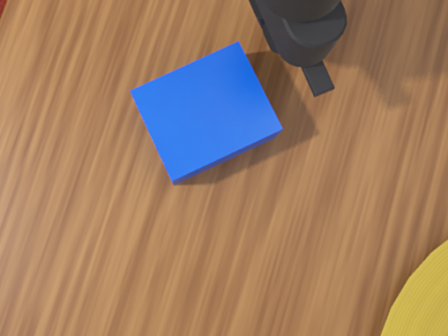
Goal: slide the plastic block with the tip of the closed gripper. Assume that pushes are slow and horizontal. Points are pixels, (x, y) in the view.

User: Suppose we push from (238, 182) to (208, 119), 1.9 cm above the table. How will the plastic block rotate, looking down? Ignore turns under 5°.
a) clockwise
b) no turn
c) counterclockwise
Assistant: b
